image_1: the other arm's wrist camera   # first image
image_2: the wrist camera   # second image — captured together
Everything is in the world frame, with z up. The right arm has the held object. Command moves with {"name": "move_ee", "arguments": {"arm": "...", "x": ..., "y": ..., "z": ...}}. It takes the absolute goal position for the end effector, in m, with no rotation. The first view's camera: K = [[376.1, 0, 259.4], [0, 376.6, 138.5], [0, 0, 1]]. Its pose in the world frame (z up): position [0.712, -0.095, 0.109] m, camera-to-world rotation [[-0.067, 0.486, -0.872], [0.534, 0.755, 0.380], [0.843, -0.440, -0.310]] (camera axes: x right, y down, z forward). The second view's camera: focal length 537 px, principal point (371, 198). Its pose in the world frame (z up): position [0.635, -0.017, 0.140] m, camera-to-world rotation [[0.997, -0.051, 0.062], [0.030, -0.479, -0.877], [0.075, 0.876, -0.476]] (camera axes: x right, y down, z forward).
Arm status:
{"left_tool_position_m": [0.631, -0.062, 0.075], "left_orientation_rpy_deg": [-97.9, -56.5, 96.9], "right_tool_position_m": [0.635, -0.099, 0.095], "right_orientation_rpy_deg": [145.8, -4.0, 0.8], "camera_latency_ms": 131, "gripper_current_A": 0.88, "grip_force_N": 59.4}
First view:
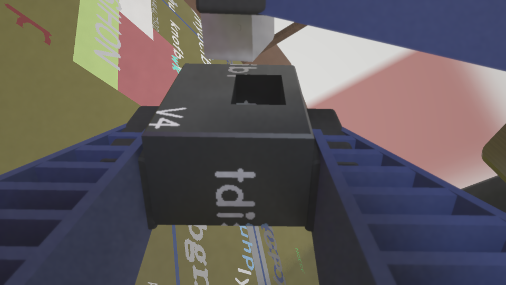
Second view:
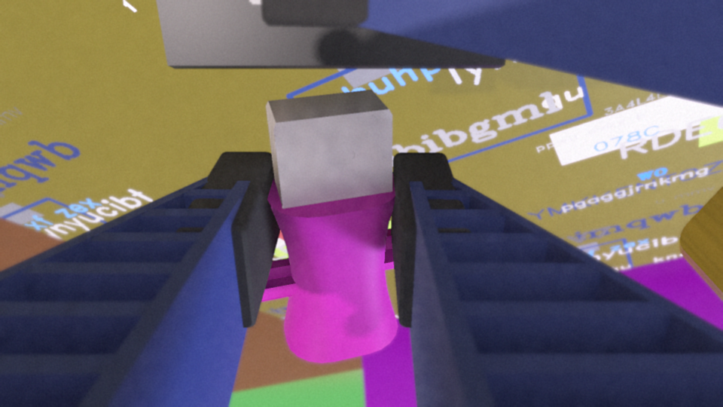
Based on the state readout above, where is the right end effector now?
[0.635, -0.099, 0.095]

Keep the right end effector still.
{"name": "move_ee", "arguments": {"arm": "right", "x": 0.635, "y": -0.099, "z": 0.095}}
